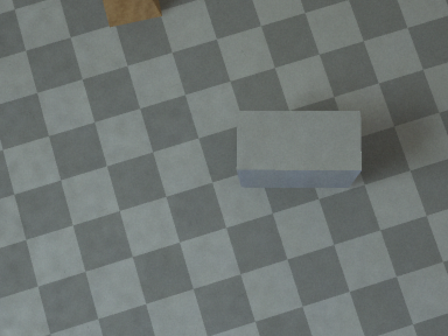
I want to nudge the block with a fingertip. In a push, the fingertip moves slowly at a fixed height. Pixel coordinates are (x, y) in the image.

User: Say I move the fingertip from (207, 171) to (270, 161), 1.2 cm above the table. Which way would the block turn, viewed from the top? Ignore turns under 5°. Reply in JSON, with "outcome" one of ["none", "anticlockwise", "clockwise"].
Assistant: {"outcome": "none"}
